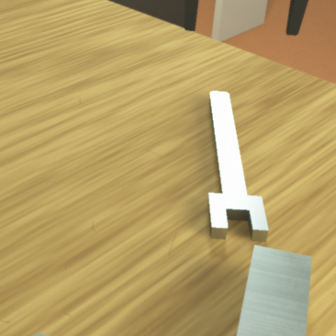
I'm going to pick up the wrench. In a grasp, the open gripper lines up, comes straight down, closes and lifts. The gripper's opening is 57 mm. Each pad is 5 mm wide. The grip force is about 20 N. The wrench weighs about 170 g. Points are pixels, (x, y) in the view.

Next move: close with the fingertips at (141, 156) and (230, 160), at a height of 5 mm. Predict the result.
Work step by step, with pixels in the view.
Way in: a finger hits the wrench at (238, 155).
Answer: A finger hits the wrench on the way in.
